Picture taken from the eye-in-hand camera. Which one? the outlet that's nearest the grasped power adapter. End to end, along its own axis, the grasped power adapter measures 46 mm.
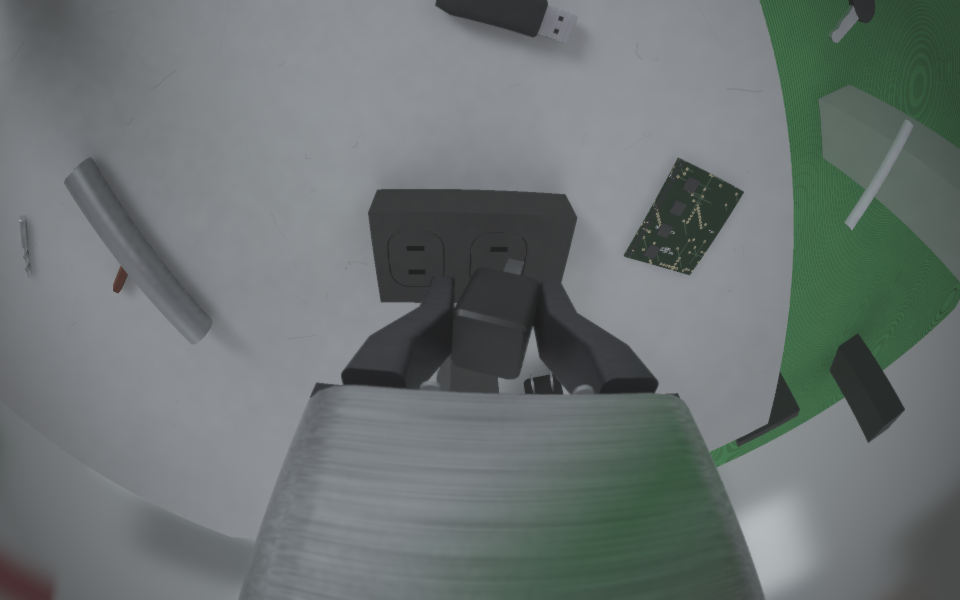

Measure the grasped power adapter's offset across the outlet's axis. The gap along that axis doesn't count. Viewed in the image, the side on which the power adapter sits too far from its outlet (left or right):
Right
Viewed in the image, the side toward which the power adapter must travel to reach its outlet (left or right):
Left
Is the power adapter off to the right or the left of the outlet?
It's off to the right.
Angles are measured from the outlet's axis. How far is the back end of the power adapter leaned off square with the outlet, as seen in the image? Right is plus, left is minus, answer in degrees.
-17.3°
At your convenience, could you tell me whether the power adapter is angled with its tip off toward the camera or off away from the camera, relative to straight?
Away
